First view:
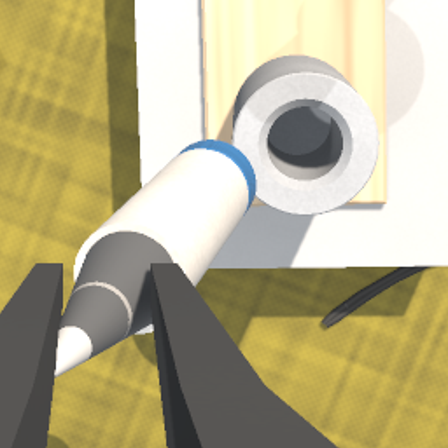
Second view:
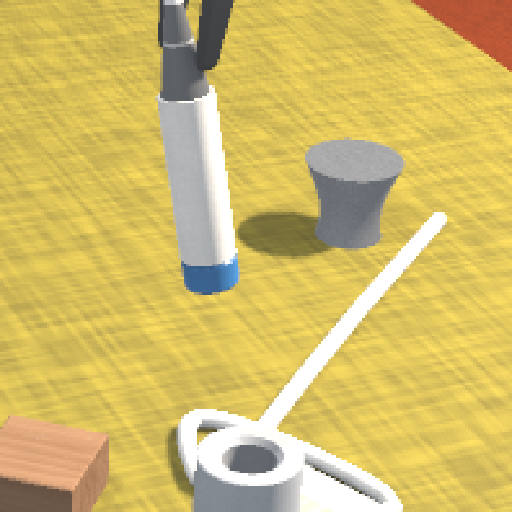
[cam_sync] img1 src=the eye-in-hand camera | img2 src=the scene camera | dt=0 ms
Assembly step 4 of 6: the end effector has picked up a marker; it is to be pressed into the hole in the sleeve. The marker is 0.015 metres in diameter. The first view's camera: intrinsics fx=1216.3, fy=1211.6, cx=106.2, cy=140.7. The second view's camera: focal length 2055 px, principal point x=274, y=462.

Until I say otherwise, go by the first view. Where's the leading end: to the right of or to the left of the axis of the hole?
left

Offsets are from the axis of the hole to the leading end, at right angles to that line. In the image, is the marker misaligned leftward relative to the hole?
Yes

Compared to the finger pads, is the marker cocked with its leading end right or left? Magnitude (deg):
16 deg right

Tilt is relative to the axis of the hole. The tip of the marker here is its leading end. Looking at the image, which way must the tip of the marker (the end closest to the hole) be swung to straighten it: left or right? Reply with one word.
left

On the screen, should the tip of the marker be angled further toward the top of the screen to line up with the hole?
No

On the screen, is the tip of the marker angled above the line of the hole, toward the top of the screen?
Yes

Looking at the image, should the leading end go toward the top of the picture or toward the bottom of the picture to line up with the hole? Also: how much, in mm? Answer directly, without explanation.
0 mm

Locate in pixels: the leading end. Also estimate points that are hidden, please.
x=213, y=181

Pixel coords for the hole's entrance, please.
x=305, y=145

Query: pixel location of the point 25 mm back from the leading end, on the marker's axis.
x=179, y=220

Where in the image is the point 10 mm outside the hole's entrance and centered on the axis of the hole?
x=308, y=152

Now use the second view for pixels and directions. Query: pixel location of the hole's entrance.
x=249, y=454

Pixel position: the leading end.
x=212, y=284

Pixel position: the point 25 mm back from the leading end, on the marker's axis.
x=200, y=197

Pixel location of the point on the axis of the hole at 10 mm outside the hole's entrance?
x=251, y=424

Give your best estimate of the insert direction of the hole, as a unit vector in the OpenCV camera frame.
[-0.06, 0.83, 0.55]

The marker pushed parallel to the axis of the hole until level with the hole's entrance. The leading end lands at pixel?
x=205, y=427

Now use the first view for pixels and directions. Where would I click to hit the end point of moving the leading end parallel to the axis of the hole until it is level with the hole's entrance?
x=218, y=141

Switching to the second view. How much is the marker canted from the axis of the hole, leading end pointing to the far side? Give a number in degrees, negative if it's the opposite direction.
-4

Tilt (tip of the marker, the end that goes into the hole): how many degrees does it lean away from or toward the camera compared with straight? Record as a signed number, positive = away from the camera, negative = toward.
-4°

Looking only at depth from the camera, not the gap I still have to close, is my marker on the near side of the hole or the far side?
It's on the far side.
